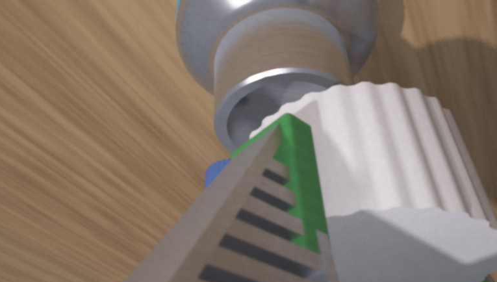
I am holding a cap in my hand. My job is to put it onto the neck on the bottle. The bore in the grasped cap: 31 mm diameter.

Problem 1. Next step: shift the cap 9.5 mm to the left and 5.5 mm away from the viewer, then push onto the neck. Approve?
Yes. It's already straight, so go ahead.
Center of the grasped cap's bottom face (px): (345, 160)
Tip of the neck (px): (286, 125)
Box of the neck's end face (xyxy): [216, 72, 357, 167]
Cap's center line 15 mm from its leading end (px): (362, 240)
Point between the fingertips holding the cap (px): (360, 192)
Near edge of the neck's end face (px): (275, 74)
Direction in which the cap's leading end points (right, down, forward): [-0.01, -0.79, 0.62]
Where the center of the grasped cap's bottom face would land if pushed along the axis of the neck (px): (332, 98)
